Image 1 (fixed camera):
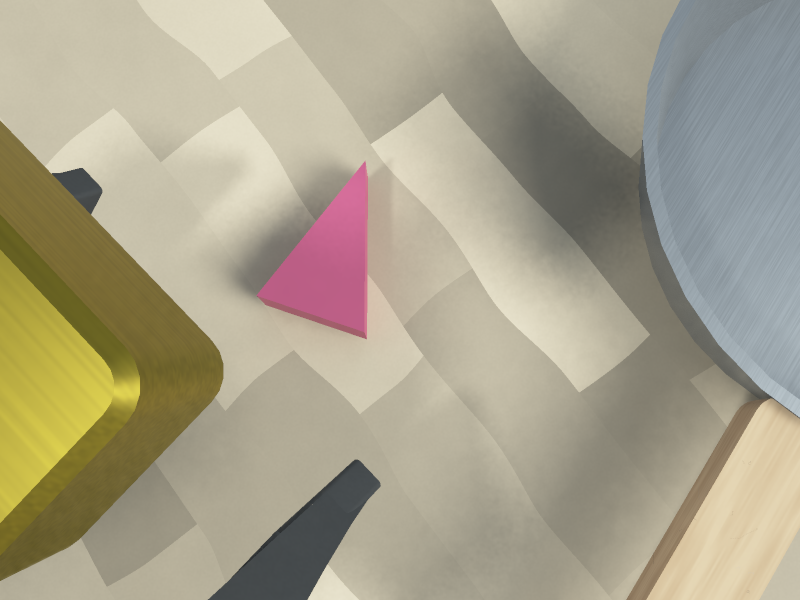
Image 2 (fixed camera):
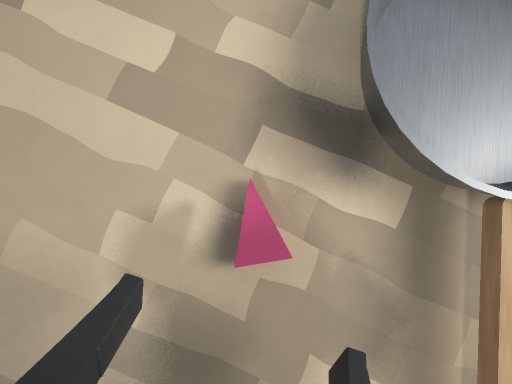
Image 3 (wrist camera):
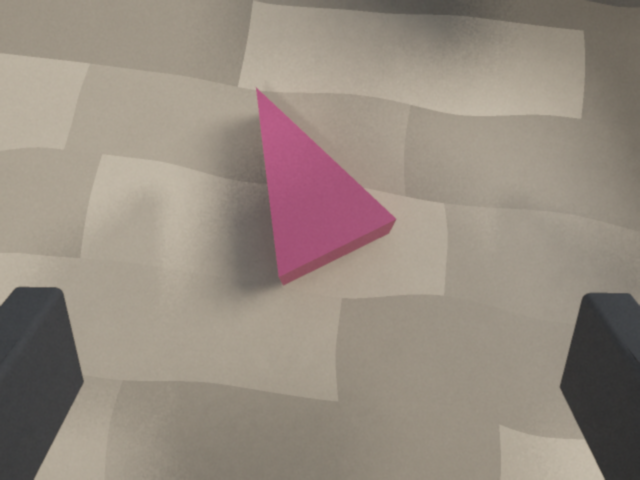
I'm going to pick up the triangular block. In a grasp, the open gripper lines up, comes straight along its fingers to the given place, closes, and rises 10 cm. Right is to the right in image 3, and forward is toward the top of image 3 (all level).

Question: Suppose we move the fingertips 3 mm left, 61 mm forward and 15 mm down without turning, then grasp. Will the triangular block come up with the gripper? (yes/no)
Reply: no

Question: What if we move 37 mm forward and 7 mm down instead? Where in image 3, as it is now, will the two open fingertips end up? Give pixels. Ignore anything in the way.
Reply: (104, 143) and (539, 147)

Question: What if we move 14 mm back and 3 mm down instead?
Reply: (75, 419) and (567, 425)

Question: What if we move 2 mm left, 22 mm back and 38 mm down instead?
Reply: (124, 446) and (499, 450)

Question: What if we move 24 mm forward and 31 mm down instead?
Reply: (138, 236) and (505, 239)
